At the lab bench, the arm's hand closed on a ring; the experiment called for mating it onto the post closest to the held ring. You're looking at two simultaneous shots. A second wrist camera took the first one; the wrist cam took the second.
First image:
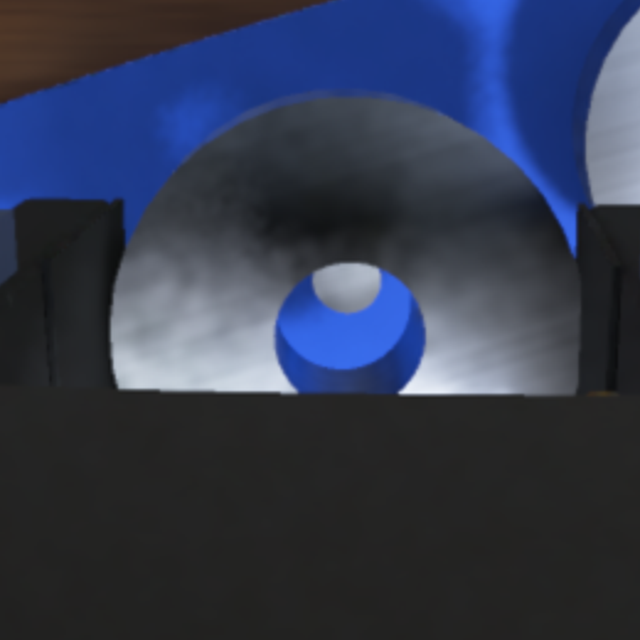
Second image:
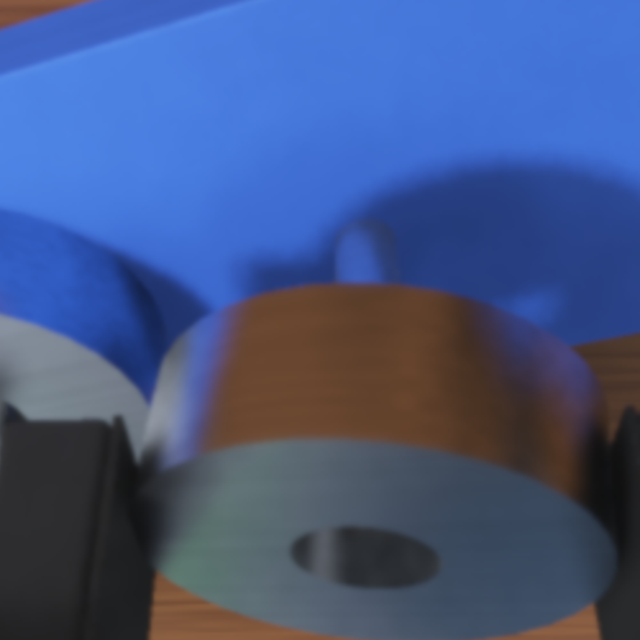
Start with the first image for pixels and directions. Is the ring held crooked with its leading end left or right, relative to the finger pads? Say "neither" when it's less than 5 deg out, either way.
left

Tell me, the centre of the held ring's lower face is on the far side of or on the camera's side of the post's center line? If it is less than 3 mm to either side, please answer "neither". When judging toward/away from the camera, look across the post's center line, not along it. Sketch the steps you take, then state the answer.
The first image: leading end at x=342, y=303, post at x=346, y=280
The second image: leading end at x=377, y=418, post at x=373, y=404
Let g be the gap along the axis, d the offset away from the first image's camera, and s the offset to the right in the first image
s ≈ 0.2 mm
In the first image it looks 2.5 mm out along the axis: 0.26 g + 0.97 d = 2.5
In the second image it looks 1.5 mm out along the axis: 0.82 g - 0.55 d - 0.17 s = 1.5
Solving: g = 3.1 mm, d = 1.8 mm
Final answer: neither

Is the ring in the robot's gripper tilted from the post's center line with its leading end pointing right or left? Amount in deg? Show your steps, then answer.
Leading end at x=342, y=303
10 mm back along its center line: x=347, y=324
If it were straight, that would be at x=336, y=330
The difference has a component of 9.4 px right
At about 9.96 px/mm, that's 9.4 / 9.96 = 0.9 mm
Its rear end leans asin(0.9 / 10) = 5° that way, so its leading end points left
Final answer: left, 5 deg

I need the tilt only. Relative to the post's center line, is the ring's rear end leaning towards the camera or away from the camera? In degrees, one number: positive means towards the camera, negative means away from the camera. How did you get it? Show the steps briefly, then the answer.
Leading end at x=342, y=303
10 mm back along its center line: x=347, y=324
If it were straight, that would be at x=336, y=330
The difference has a component of 8.1 px towards the camera
At about 9.52 px/mm, that's 8.1 / 9.52 = 0.9 mm
Its rear end leans asin(0.9 / 10) = 5° that way, so its leading end points away from the camera
Final answer: 5
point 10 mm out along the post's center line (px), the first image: x=340, y=305
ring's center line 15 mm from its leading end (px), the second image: x=365, y=551
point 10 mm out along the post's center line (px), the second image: x=377, y=484
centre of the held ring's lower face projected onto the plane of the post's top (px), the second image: x=376, y=394
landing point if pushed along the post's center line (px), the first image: x=344, y=295
